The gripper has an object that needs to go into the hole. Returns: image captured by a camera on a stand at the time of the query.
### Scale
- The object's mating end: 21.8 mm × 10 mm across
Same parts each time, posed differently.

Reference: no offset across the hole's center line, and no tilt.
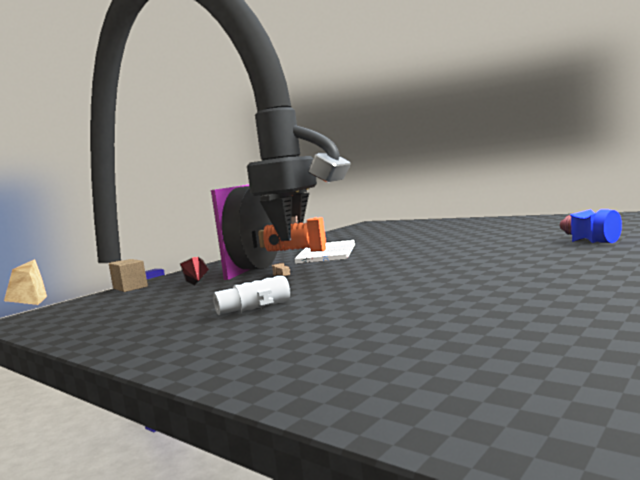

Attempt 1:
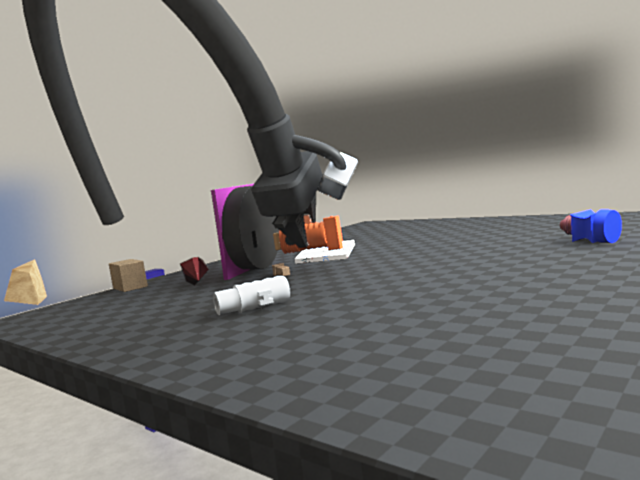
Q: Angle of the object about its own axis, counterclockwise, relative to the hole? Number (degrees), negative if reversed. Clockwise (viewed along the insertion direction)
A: -4

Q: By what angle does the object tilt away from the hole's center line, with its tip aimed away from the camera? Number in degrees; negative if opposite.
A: -4

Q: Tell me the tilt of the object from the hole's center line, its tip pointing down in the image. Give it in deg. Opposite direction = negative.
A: 4

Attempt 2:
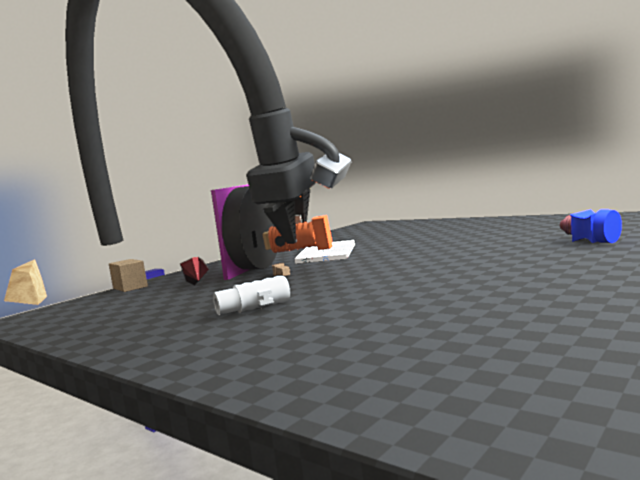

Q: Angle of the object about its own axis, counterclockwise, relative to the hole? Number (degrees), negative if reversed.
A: 4

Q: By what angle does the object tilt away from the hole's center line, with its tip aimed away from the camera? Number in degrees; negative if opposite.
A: -3

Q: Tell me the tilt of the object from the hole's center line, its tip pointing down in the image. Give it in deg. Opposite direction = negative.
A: 4

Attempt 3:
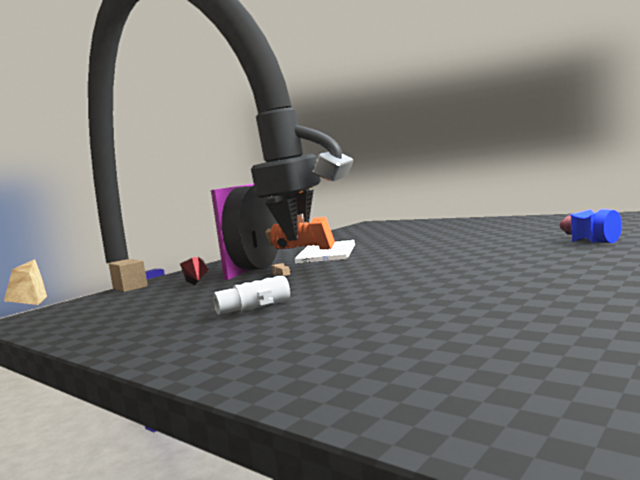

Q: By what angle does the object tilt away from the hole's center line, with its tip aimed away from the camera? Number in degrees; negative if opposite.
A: 4

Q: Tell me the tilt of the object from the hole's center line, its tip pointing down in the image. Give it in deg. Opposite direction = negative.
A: 0

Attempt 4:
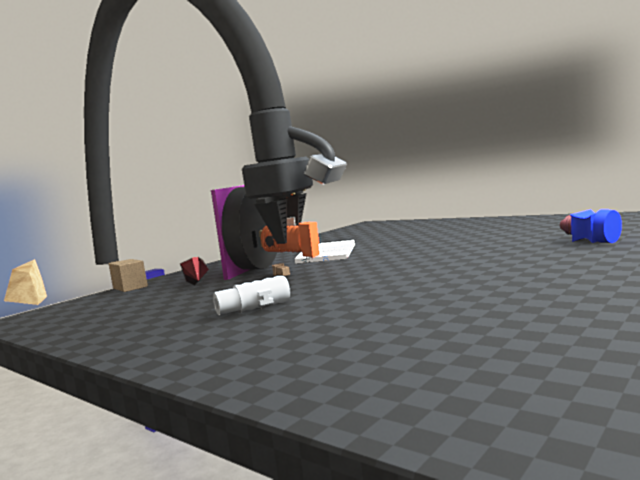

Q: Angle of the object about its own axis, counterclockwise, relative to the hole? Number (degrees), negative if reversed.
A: 1

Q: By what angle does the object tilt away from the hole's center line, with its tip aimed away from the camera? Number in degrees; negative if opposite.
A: 16

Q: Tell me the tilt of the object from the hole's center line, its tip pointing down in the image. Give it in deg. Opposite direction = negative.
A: -4

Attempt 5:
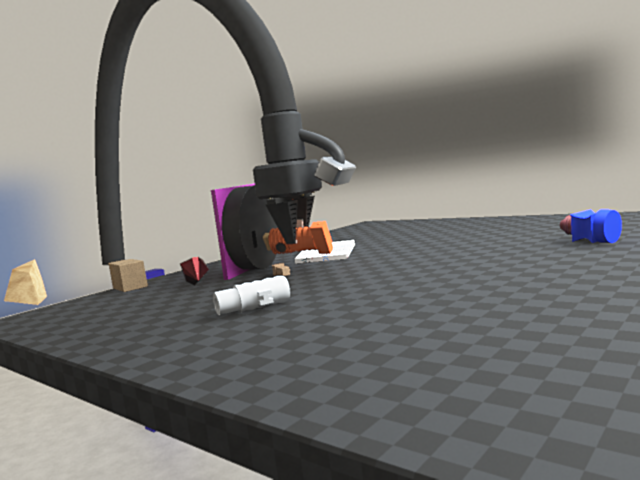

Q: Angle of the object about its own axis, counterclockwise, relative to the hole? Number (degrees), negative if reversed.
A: 25

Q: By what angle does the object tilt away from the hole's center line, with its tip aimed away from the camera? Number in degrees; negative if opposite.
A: 0

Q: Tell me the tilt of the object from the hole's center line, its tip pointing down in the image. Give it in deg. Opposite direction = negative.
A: 0

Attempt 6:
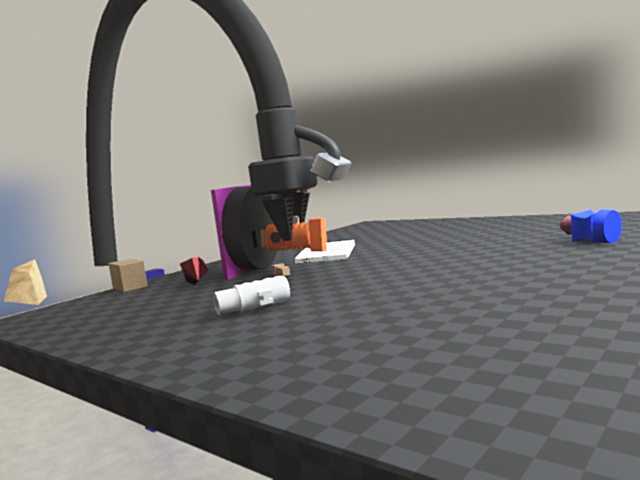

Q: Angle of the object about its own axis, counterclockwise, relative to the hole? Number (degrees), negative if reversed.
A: -8

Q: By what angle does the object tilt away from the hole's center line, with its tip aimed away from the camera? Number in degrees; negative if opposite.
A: 1

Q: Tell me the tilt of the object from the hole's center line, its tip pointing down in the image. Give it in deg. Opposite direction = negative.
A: -1

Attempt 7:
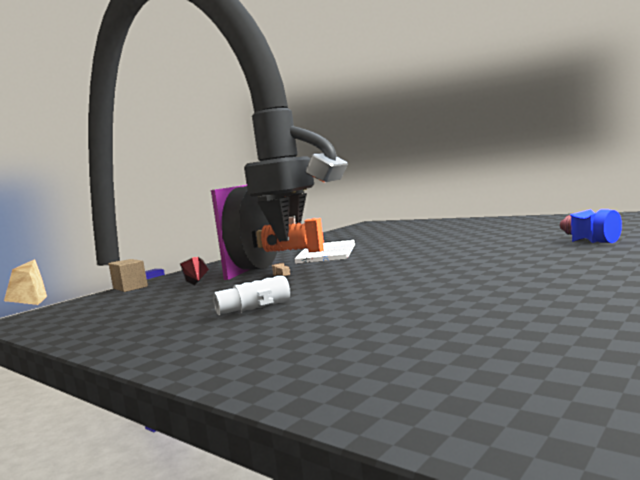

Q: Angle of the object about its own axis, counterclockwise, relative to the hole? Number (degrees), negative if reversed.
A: 0

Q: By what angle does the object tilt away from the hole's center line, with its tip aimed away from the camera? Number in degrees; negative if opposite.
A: 0

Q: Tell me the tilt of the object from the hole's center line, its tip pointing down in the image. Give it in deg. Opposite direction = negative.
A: 0
